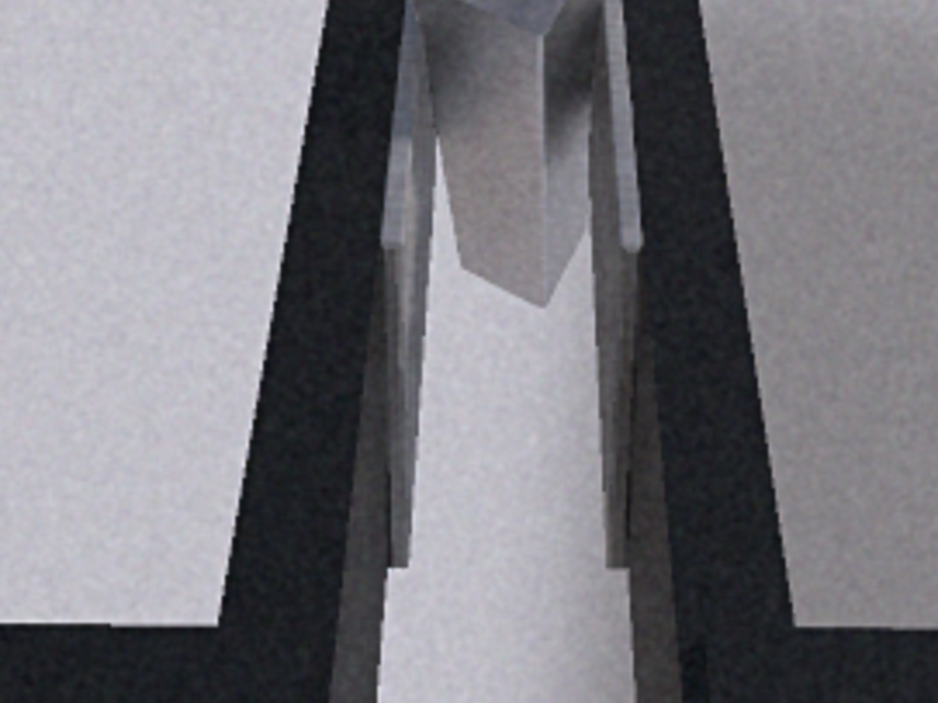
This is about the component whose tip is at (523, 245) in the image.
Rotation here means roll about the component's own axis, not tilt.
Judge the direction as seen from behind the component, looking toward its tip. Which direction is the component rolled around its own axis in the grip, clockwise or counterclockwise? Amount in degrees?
27° clockwise
